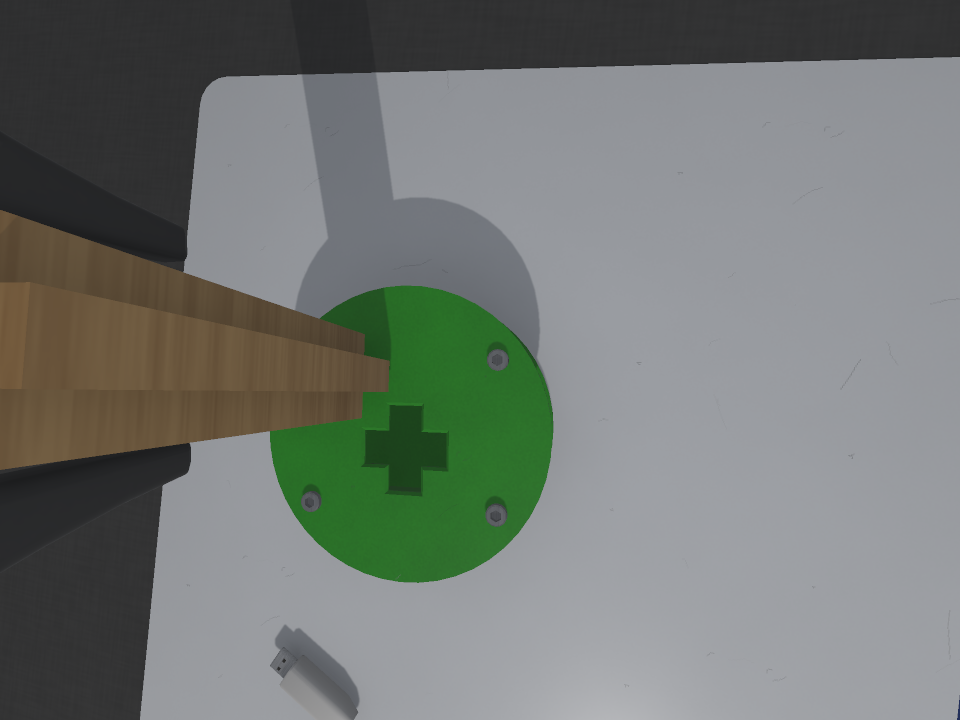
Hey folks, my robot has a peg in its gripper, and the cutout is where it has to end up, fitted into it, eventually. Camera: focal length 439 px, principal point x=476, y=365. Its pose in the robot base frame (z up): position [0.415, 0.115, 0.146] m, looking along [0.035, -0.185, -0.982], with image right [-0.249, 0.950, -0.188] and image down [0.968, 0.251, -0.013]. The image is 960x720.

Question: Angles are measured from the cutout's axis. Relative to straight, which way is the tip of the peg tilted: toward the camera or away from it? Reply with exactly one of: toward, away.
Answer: away
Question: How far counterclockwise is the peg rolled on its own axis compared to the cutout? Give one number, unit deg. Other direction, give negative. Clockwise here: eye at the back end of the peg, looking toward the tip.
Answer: 0
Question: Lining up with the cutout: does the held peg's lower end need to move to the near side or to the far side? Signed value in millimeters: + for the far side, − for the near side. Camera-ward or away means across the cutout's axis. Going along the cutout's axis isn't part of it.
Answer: -9.8
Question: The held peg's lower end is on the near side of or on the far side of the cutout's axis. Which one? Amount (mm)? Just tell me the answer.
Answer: Far side, 9.8 mm
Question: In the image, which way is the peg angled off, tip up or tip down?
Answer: Tip down
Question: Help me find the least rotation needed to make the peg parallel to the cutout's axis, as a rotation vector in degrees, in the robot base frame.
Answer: [2, 4, 0]
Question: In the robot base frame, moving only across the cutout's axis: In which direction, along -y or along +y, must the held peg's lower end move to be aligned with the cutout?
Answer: +y
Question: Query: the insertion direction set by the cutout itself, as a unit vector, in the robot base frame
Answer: [0.00, 0.00, -1.00]
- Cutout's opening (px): x=403, y=448
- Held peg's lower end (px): x=348, y=375
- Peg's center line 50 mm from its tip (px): x=226, y=364
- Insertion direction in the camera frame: [0.19, 0.01, 0.98]
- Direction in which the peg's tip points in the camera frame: [0.13, 0.06, 0.99]
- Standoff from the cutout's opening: 4.8 mm
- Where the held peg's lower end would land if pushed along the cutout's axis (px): x=356, y=375
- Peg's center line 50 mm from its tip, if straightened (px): x=212, y=378
